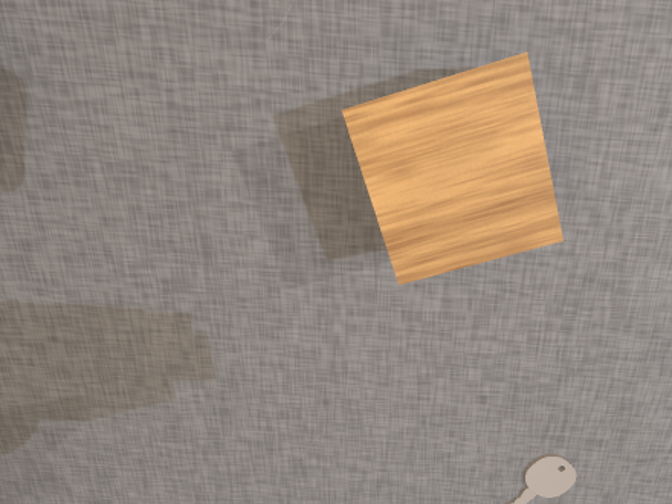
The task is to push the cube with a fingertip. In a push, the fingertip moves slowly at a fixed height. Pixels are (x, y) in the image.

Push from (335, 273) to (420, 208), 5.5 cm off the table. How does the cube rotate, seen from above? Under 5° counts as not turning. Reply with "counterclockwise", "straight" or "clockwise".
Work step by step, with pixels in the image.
In the image, it goes mostly right.
The center of mass is at (456, 168). Projected to the push's height, it's at (457, 175).
The push's line passes through the center of mass.
Pushing right, through the center of mass, slides it with almost no turn.
Answer: straight
